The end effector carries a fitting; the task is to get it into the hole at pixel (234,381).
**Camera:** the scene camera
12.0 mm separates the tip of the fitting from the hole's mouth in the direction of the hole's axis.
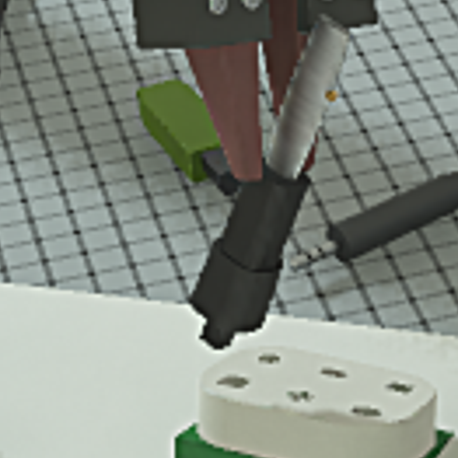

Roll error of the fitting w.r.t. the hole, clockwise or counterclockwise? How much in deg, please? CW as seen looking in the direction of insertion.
Can't tell exactly from this view: probably between 48° clockwise and 14° counterclockwise. A closer look or another angle would help.

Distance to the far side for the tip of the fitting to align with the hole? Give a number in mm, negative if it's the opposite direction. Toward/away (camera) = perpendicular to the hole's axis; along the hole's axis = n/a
7.4

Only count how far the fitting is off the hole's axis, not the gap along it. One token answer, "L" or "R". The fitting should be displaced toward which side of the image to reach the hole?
R

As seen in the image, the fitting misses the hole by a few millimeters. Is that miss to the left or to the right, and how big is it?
To the left, 4.3 mm

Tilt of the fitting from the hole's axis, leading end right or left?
left

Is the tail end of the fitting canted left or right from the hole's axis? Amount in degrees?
right, 17°

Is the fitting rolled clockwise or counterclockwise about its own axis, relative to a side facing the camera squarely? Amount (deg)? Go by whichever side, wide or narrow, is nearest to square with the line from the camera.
Can't tell exactly from this view: probably between 42° clockwise and 19° counterclockwise. I'd look again from closer, or from another side.

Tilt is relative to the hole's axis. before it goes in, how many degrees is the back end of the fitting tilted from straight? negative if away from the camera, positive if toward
+10°

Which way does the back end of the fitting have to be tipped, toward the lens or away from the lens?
Away from the lens

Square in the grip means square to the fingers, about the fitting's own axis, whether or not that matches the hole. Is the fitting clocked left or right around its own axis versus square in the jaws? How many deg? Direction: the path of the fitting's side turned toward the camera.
Unclear from this view: somewhere between 5° left and 56° right. A closer look or another angle would help.

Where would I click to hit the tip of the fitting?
[215, 341]

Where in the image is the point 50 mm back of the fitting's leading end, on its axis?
[291, 142]

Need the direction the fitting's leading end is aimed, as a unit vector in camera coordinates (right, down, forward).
[-0.37, 0.79, 0.48]

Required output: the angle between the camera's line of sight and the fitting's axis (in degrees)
61°

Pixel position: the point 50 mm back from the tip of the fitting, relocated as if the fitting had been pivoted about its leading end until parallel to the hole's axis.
[219, 114]

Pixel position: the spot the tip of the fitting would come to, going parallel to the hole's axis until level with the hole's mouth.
[214, 393]
